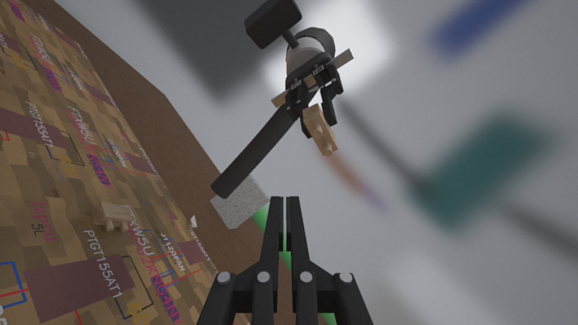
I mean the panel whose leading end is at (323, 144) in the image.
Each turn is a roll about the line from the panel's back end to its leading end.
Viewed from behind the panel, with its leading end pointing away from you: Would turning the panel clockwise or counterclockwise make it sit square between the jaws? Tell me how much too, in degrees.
5° clockwise
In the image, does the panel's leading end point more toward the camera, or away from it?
Toward
